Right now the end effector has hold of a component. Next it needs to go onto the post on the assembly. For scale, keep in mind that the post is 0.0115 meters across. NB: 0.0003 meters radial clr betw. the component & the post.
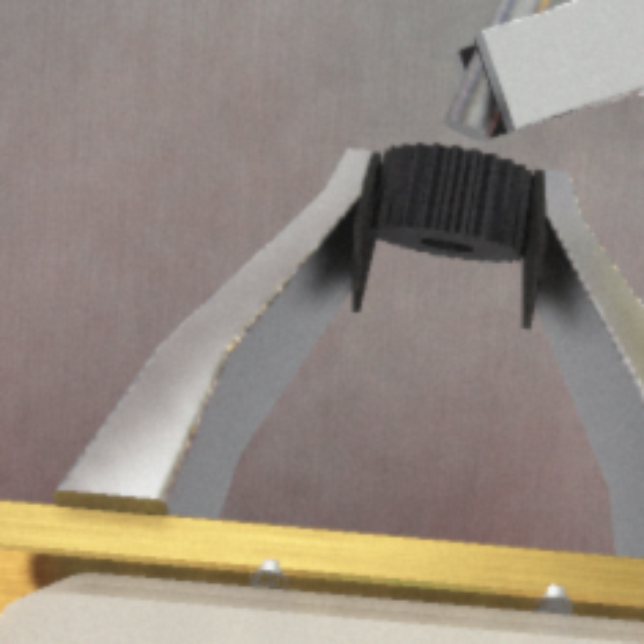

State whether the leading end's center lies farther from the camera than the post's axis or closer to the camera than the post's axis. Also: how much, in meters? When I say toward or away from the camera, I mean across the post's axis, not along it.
Can't tell exactly from this view: somewhere between 0.014 m closer and 0.001 m closer. I'd look again from closer, or from another side.
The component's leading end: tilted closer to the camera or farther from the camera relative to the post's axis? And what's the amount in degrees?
farther, 6 degrees
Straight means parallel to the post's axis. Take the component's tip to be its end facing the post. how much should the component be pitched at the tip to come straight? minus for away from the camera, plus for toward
+6°
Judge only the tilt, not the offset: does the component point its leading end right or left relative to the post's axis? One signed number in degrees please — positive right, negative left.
-14
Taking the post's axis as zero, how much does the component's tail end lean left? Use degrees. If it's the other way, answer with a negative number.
-14
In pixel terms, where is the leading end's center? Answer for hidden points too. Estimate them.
(460, 168)
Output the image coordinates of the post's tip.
(465, 130)
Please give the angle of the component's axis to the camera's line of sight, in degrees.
75 degrees
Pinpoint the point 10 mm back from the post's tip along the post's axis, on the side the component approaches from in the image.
(448, 169)
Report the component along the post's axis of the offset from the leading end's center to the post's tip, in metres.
0.010 m
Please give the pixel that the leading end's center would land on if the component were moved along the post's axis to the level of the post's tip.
(478, 127)
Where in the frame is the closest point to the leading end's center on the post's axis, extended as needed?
(448, 169)
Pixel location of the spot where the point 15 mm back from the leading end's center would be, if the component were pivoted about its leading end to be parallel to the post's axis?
(431, 231)
